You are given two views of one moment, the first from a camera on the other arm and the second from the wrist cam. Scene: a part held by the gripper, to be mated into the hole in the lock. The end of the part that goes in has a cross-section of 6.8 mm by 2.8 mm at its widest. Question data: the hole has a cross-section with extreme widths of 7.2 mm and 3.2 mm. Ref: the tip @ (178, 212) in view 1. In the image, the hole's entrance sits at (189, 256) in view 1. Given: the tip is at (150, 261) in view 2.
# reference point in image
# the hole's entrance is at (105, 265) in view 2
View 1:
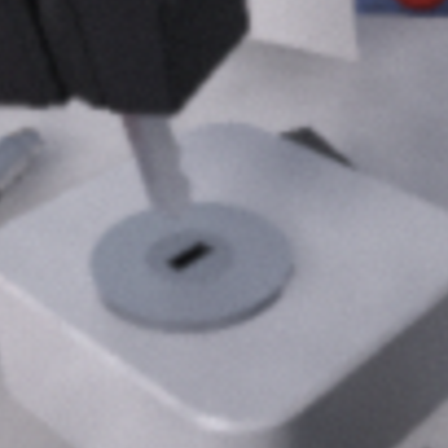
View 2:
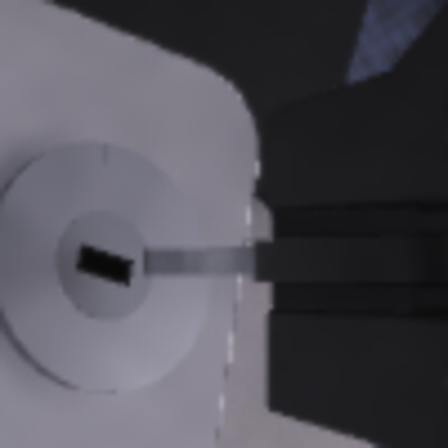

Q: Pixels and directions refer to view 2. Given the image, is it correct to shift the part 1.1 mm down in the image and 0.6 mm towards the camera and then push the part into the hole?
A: No. That move goes the wrong way. Tilt the part's back end 11° up in the image and 6° towards the camera, pivoting on its tip. Turn it 17° clockwise, as seen from its back end. Shift the part 1.1 mm up in the image and 0.6 mm towards the camera. Then guide it straight in.

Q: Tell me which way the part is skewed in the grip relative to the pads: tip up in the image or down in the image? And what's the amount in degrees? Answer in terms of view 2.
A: 0°
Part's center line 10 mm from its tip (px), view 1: (159, 153)
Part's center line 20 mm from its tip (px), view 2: (289, 260)
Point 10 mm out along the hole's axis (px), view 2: (153, 250)
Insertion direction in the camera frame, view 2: [-0.43, 0.16, 0.89]
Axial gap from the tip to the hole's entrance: 7.8 mm
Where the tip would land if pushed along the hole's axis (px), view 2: (112, 272)
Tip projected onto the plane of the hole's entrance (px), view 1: (181, 258)
